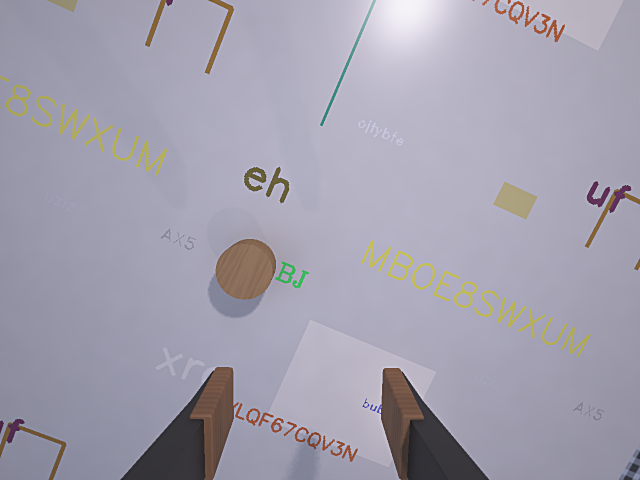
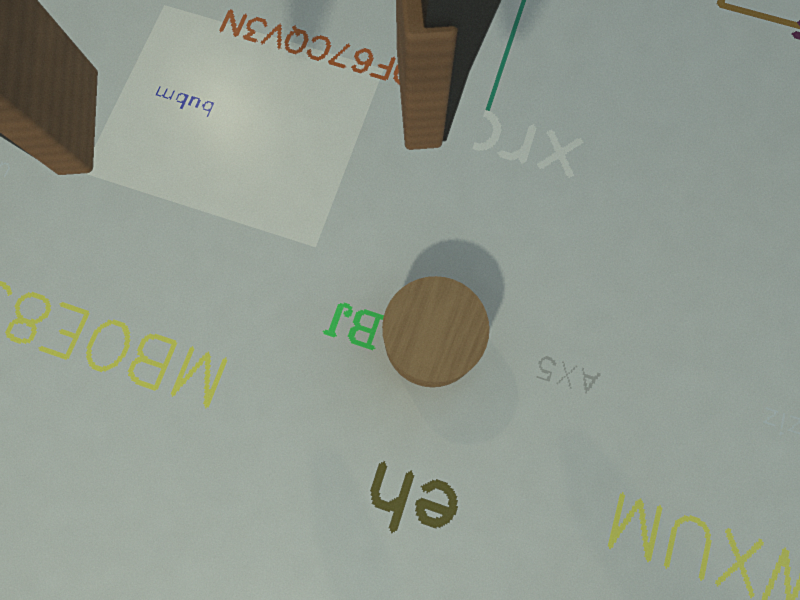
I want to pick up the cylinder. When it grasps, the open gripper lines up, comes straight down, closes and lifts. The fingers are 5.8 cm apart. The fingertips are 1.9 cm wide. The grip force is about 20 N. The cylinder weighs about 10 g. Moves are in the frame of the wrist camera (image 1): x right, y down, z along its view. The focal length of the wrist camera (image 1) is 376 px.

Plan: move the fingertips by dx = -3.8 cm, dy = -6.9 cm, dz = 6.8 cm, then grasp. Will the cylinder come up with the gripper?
No.

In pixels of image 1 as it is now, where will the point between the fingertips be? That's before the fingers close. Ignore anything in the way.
(245, 224)

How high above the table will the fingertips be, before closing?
1.2 cm

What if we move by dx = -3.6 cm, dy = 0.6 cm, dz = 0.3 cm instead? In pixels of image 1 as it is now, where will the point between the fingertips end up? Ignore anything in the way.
(217, 406)

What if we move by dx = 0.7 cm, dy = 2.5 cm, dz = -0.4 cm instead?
(325, 463)

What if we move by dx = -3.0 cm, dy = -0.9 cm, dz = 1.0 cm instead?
(237, 362)
